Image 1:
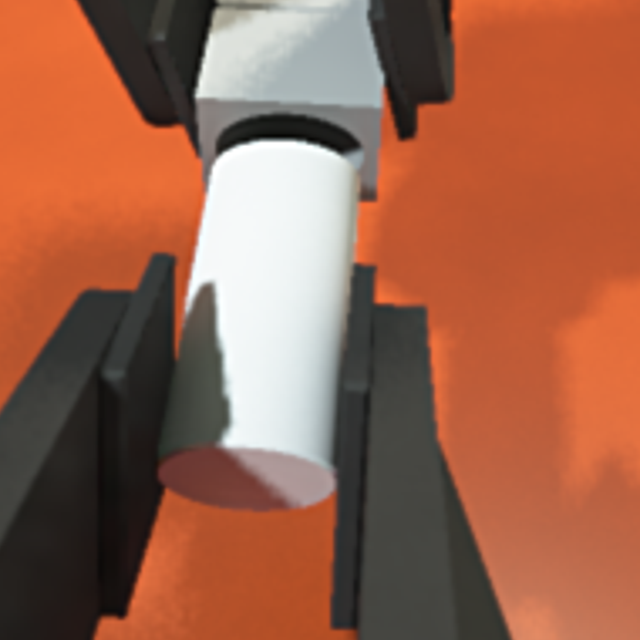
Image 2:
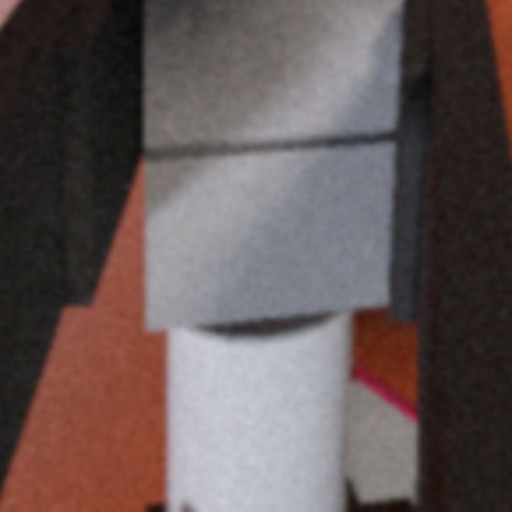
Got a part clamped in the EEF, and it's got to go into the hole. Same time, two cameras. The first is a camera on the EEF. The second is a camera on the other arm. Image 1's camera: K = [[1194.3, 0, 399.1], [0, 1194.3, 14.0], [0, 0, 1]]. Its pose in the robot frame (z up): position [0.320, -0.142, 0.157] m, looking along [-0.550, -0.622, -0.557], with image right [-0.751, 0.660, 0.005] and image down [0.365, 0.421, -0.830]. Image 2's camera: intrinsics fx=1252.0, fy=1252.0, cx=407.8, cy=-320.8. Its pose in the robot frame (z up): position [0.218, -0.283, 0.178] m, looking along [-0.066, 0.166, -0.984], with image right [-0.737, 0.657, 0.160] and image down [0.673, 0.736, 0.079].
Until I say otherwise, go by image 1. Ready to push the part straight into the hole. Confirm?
Yes. It's lined up and straight, so guide it straight in.

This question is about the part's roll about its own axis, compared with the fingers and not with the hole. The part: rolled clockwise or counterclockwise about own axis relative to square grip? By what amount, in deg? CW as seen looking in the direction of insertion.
0°
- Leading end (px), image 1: [286, 176]
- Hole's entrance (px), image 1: [289, 152]
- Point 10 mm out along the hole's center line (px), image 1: [281, 216]
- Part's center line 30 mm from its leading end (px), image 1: [256, 405]
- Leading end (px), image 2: [261, 292]
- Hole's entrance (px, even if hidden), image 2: [262, 256]
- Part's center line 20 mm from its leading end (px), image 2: [258, 474]
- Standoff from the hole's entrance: 3.8 mm
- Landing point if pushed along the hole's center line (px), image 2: [262, 256]
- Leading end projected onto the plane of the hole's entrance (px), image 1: [289, 152]
